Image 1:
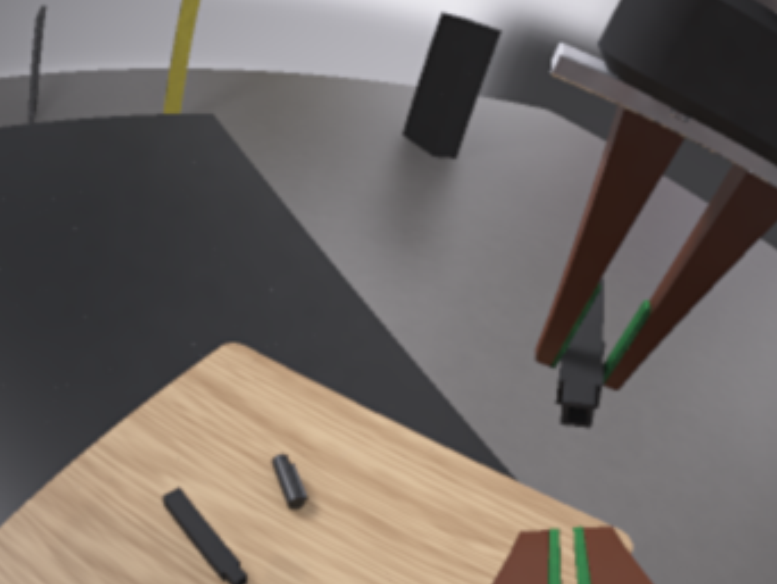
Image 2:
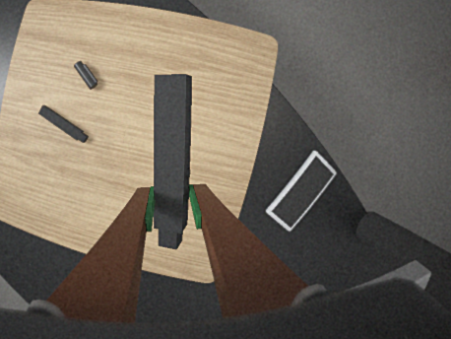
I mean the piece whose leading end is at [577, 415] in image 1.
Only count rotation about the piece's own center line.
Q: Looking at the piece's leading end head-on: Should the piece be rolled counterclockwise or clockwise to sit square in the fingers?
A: Clockwise

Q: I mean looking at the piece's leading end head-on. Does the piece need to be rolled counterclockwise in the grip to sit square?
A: No

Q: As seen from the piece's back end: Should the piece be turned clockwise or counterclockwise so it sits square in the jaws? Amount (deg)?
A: Counterclockwise, 20 deg

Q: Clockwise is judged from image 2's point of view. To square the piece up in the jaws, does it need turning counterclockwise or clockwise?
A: Counterclockwise
